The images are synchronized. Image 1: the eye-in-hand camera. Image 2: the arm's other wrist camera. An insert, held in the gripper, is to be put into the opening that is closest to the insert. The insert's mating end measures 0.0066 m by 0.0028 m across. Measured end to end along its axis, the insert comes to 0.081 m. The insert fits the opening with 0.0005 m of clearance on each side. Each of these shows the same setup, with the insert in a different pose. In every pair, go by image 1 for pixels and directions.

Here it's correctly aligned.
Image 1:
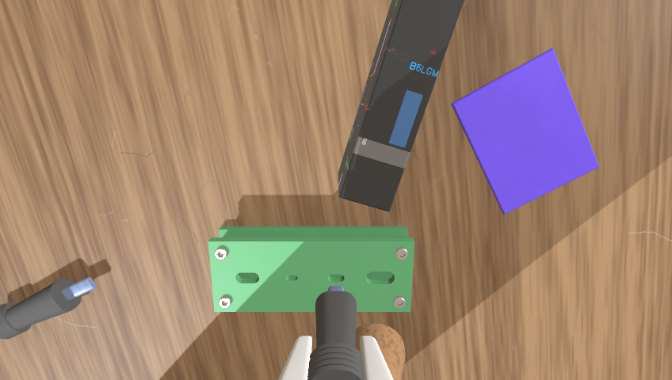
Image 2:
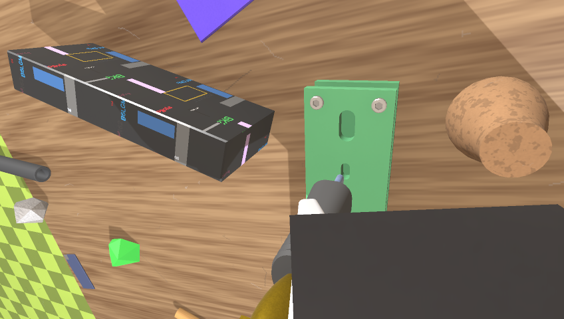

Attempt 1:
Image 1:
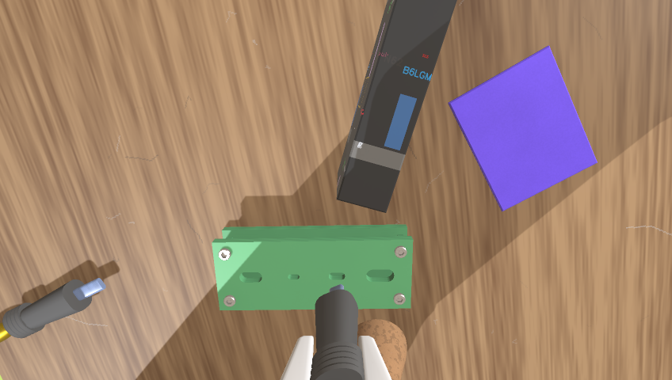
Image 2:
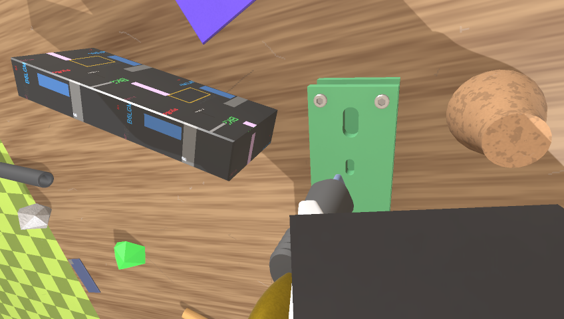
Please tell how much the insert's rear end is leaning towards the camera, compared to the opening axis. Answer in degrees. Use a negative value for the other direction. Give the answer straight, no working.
+1
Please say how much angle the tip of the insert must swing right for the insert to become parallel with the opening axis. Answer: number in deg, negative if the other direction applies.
+1
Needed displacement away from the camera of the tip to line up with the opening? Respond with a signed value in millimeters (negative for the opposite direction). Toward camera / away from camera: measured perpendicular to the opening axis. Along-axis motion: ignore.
+1
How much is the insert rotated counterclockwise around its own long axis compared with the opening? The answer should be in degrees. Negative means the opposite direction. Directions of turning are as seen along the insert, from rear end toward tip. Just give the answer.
+23
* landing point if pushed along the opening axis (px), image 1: (336, 273)
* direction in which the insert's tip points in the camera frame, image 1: [0.00, -0.25, 0.97]

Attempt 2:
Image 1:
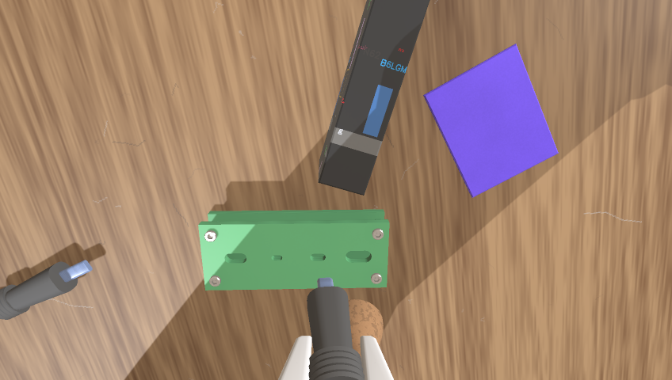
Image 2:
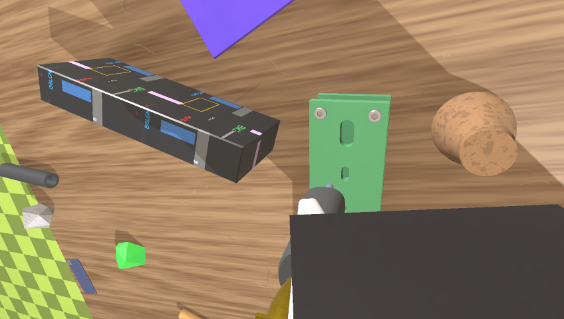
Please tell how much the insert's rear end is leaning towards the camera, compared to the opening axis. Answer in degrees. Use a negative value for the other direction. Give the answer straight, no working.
-4
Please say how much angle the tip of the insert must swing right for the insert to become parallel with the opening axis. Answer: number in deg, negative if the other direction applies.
+4
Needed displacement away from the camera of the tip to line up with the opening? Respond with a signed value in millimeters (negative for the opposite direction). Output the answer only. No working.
+2
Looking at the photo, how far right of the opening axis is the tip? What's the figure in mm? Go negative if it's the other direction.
+3
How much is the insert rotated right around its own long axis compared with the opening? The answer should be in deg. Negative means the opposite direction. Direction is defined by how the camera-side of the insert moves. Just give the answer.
0
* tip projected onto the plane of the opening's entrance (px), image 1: (324, 253)
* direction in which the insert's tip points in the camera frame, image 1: [-0.10, -0.35, 0.93]
